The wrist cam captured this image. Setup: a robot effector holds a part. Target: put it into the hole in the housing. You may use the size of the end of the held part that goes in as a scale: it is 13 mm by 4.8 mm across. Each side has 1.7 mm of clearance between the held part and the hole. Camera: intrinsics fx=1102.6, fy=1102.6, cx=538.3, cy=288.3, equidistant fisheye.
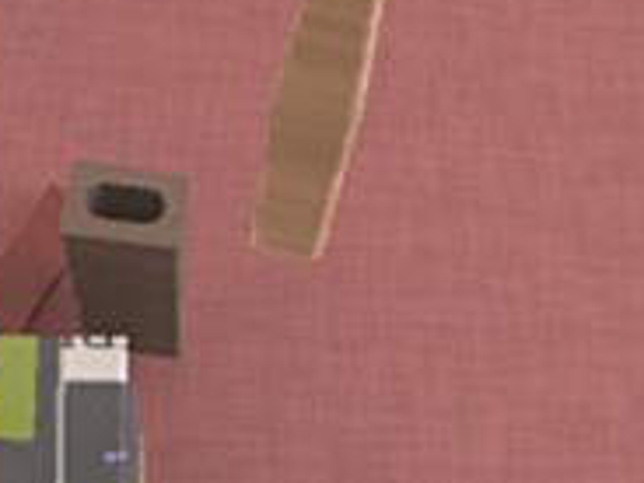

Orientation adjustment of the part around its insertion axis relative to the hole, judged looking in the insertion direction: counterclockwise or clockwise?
counterclockwise
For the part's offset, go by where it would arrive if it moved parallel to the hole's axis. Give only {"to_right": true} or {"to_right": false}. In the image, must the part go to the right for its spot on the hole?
{"to_right": false}
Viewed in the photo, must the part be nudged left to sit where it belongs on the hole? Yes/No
Yes
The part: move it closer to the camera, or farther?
Farther
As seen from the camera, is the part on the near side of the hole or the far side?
near
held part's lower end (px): (284, 253)
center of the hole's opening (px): (125, 203)
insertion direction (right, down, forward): [-0.29, 0.38, 0.88]
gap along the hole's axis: 9.7 mm
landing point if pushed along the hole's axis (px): (280, 273)
